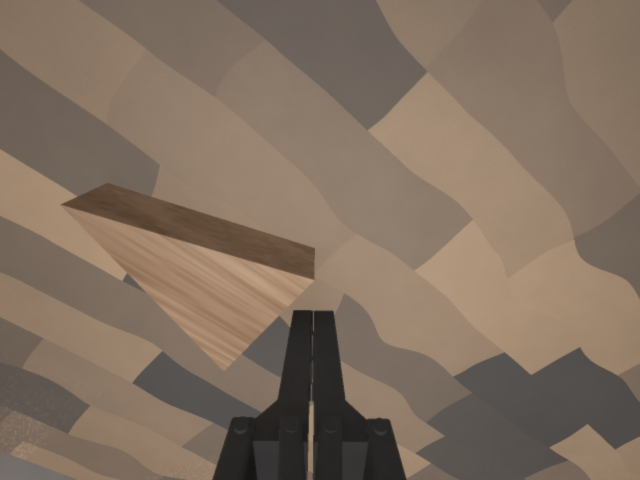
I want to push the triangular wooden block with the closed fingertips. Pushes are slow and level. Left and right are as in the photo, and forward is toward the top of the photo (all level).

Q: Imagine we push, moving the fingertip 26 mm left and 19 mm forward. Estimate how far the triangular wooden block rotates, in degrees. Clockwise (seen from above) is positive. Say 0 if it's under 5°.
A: 0
